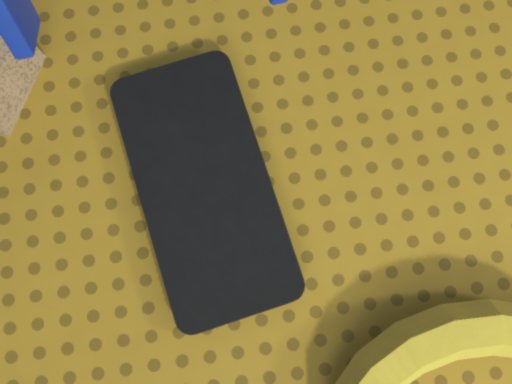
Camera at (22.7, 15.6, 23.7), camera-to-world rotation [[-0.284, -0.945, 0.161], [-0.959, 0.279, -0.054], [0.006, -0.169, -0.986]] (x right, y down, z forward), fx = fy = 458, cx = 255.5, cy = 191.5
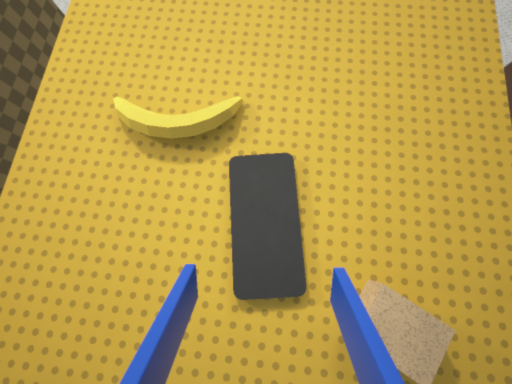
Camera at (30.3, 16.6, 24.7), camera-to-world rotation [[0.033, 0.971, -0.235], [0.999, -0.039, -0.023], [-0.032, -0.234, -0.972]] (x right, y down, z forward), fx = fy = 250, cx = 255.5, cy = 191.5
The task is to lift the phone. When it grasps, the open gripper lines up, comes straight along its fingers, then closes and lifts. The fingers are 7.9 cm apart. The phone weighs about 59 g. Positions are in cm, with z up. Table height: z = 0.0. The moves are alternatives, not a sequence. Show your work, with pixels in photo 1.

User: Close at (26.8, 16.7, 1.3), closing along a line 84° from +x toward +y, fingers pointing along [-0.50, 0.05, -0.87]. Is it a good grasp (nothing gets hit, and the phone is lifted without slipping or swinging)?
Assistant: Open fingertips: (129, 210) and (287, 182)
Their height above the table: 1.3 cm
Way in: clear.
The fingers overlap it by 0.1 cm from their tips.
They meet a corner or a slope.
That's too steep for friction to hold.
Answer: No

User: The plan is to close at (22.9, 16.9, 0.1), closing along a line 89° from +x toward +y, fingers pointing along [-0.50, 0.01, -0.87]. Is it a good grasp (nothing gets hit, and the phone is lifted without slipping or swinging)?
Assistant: Open fingertips: (150, 294) and (301, 251)
Their height above the table: 0.1 cm
Way in: a finger hits the table at (135, 274).
Answer: No.
